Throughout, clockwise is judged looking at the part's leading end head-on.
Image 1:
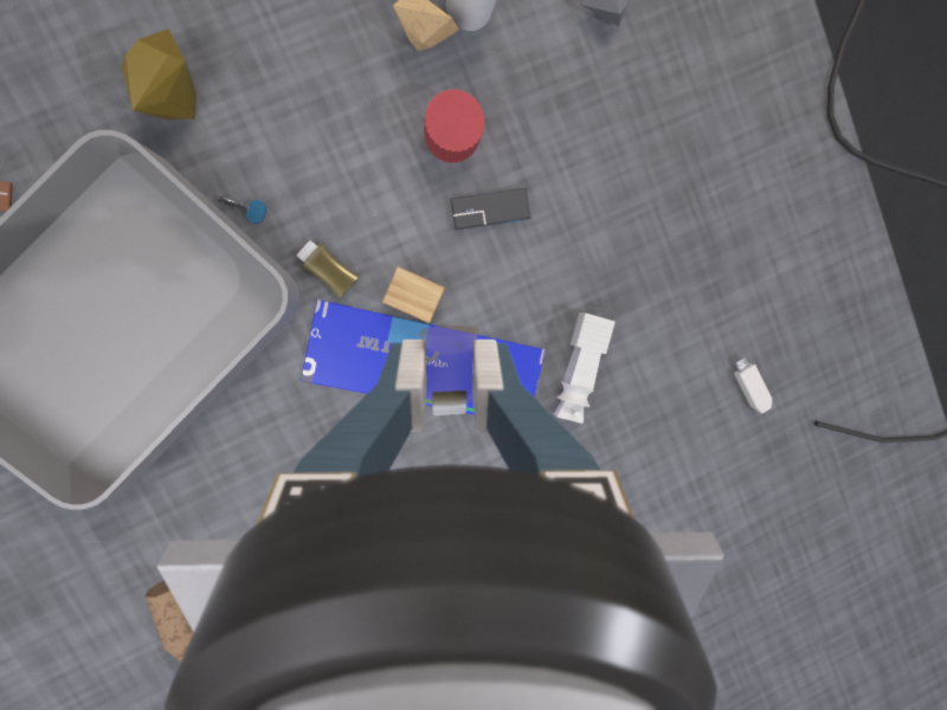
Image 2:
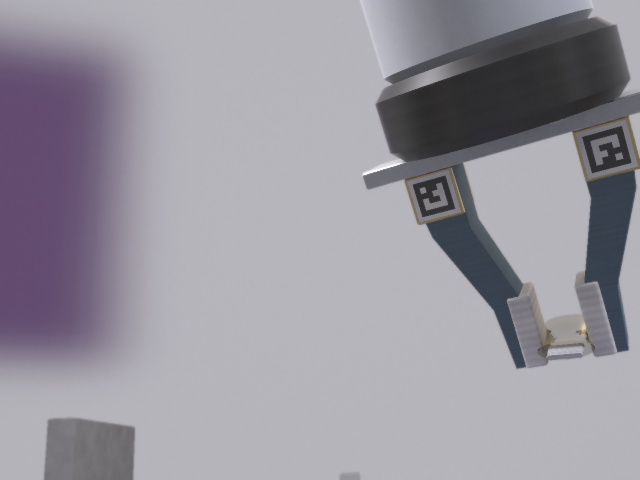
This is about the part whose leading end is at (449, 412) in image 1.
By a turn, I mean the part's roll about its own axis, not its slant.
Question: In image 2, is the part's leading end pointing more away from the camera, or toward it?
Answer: Toward
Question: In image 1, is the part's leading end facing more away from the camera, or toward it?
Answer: Away
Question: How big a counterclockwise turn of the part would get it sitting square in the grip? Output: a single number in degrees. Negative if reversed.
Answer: 5
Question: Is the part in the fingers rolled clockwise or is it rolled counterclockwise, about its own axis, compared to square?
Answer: Clockwise
